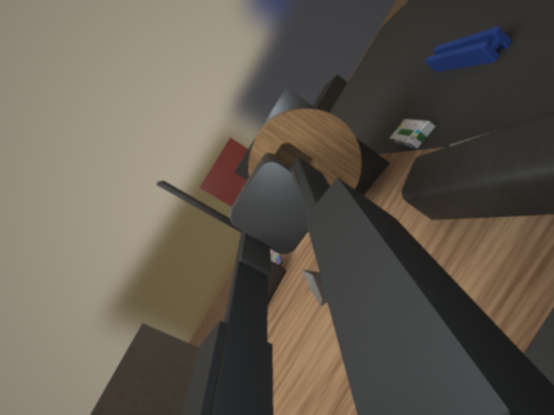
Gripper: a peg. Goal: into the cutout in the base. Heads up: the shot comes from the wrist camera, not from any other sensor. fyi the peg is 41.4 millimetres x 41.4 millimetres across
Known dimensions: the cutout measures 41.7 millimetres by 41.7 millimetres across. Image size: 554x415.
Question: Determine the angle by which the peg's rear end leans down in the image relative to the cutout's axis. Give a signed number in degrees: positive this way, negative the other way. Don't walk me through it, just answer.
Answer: -8
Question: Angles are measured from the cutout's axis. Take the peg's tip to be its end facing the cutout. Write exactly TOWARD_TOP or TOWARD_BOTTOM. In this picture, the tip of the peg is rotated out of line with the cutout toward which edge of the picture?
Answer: TOWARD_BOTTOM
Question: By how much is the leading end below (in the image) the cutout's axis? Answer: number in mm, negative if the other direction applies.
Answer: 5.8
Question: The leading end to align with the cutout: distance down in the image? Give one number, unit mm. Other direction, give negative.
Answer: -5.8
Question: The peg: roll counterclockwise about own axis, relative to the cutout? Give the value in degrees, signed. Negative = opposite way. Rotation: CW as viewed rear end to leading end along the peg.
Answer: -1
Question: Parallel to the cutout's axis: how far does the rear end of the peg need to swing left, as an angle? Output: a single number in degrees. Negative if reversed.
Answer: 0
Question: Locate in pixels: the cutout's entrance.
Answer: [290, 169]
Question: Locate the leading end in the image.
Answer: [273, 180]
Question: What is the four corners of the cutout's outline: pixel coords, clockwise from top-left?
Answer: [285, 139], [320, 163], [295, 196], [262, 175]
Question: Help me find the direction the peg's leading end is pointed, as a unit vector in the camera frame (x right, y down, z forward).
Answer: [-0.04, -0.23, 0.97]
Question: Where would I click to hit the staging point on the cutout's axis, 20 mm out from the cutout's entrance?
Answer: [292, 174]
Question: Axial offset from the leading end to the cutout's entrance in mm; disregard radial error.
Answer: Unclear when looking along the axis: about 0 to 26 mm. A side view would help.
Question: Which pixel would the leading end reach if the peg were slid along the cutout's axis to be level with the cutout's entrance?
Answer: [273, 175]
